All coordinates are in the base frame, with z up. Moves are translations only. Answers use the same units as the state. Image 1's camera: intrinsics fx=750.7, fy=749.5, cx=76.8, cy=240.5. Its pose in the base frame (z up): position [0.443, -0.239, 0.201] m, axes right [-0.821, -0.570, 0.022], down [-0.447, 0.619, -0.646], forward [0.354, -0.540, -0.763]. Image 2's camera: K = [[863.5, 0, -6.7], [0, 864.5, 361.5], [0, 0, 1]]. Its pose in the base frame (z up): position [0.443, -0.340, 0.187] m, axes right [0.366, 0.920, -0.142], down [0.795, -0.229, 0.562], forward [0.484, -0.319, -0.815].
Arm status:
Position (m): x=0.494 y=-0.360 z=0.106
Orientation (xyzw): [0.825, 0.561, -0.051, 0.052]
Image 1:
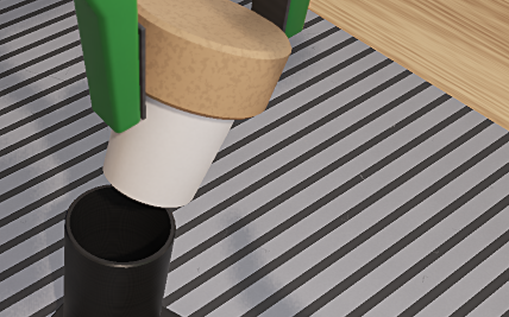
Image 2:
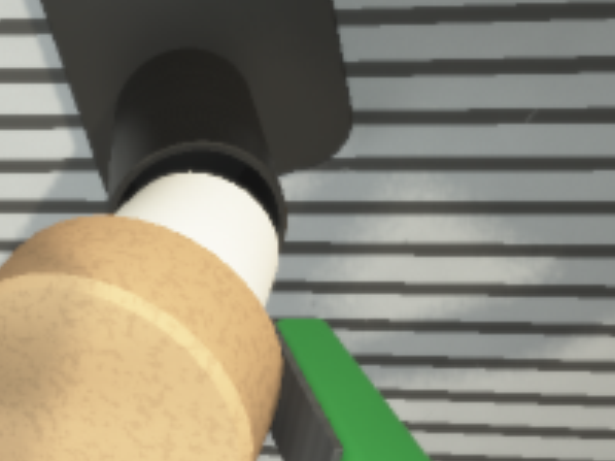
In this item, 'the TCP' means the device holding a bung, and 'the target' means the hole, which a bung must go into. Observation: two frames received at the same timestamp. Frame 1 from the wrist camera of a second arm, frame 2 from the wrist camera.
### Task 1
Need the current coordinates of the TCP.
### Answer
x=0.494 y=-0.360 z=0.106
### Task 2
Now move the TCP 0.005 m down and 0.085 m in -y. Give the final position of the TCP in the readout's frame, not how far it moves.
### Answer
x=0.494 y=-0.445 z=0.101
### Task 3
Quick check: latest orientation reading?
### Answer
[0.825, 0.561, -0.051, 0.052]
